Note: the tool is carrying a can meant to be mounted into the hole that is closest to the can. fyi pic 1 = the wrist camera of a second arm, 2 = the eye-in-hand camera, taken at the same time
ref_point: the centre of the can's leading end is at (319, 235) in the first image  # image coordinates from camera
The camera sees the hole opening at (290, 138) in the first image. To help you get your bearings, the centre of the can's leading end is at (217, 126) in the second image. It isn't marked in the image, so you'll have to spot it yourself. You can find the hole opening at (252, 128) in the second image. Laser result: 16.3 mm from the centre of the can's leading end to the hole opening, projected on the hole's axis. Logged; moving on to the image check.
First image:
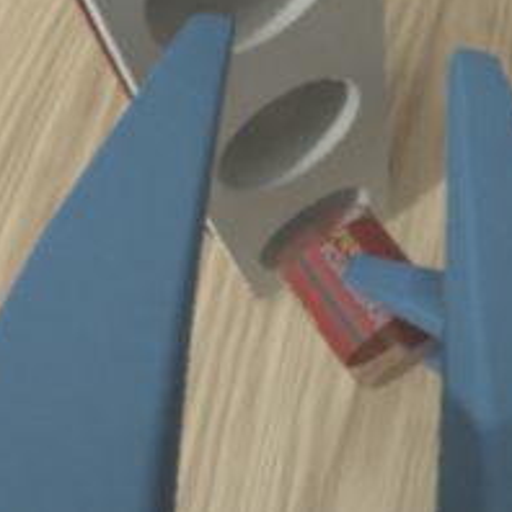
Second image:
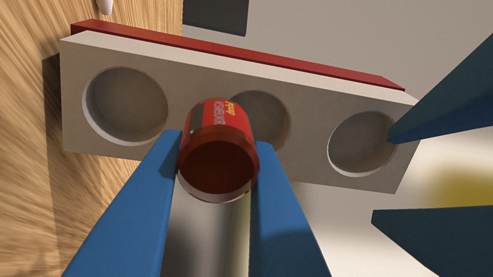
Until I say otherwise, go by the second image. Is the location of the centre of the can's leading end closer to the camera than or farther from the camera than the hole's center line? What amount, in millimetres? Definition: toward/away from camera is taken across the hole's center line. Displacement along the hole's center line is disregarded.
11 mm closer
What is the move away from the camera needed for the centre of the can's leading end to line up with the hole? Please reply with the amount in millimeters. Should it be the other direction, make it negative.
11
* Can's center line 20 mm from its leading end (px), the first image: (369, 302)
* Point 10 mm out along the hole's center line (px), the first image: (314, 172)
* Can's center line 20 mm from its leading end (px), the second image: (218, 148)
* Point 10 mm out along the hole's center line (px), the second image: (255, 137)
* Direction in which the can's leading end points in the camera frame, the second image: [-0.09, -0.43, 0.90]
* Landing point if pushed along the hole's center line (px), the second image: (217, 112)
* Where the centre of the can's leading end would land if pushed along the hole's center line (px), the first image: (281, 183)
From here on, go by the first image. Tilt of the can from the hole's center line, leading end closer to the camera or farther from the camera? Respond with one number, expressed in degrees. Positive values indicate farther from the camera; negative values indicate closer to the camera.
0
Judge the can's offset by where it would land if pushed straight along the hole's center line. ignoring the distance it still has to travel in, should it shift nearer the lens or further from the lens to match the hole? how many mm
nearer the lens, 17 mm
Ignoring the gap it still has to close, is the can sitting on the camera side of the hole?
No
